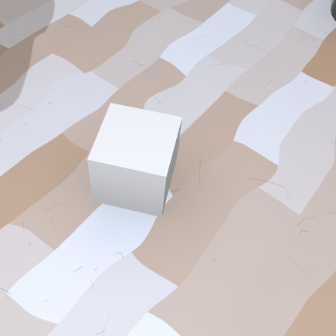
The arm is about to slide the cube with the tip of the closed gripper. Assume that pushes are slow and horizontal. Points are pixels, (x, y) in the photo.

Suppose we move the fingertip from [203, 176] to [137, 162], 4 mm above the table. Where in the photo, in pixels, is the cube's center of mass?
[136, 160]

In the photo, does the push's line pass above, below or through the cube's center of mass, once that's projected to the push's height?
Above it

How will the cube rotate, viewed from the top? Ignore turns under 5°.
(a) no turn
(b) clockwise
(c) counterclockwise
c
